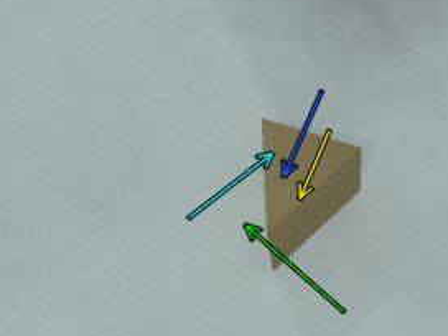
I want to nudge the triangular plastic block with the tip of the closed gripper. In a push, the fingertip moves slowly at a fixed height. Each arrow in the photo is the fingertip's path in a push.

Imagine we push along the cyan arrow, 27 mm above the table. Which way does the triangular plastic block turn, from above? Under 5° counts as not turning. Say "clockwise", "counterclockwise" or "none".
clockwise
